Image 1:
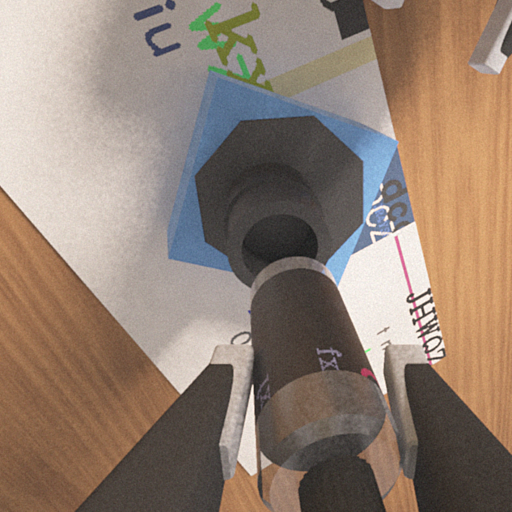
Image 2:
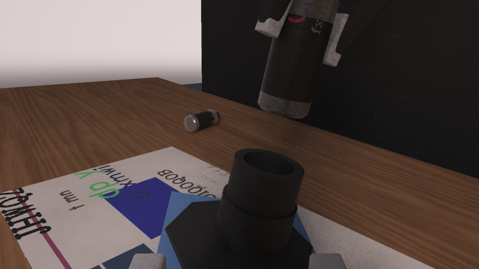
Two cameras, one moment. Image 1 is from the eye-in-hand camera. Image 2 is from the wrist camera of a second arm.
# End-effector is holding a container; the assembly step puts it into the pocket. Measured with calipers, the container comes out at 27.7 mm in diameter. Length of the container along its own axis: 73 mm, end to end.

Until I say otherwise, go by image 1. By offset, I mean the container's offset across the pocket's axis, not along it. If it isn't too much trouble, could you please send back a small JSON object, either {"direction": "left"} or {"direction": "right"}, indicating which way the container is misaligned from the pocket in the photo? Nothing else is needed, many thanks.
{"direction": "right"}
